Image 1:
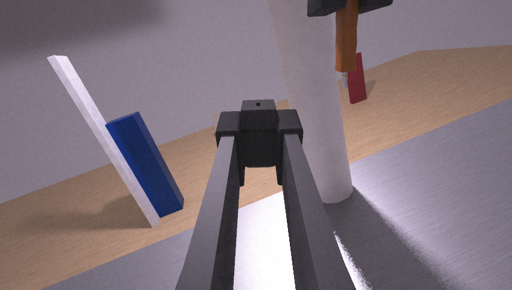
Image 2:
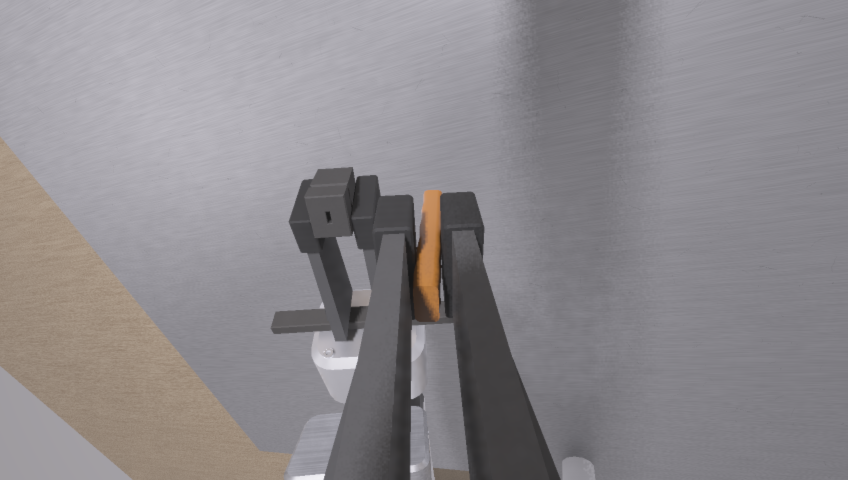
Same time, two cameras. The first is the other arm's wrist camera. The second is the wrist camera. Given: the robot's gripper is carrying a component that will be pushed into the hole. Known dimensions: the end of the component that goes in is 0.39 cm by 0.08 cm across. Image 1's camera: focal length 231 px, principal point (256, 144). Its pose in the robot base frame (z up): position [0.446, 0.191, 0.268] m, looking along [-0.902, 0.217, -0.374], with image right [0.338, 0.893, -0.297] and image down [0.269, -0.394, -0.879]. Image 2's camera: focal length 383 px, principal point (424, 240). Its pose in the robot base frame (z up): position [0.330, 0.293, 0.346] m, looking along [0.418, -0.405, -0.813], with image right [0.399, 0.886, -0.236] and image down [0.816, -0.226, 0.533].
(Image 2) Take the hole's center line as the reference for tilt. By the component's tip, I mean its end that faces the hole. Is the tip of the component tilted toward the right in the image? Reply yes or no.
yes
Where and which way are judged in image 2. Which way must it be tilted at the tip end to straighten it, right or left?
left
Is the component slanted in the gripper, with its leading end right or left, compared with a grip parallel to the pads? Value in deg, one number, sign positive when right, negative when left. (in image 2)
4
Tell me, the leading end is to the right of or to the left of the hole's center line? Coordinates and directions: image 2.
right
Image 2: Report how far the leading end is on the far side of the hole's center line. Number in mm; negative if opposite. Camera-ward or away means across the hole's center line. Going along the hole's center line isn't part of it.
-15.3
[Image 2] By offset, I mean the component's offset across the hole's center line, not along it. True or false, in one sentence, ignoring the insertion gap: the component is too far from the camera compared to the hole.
False, it is not too far from the camera.
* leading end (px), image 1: (344, 86)
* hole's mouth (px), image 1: (258, 104)
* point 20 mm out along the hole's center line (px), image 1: (256, 47)
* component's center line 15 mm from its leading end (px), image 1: (345, 45)
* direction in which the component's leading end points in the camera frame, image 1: [0.12, 0.92, 0.38]
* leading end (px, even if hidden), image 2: (434, 197)
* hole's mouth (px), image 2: (328, 217)
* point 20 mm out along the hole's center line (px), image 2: (316, 253)
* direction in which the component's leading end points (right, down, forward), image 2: [0.05, -0.53, 0.85]
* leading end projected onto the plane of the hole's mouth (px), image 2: (433, 191)
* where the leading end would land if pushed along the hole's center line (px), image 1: (343, 96)
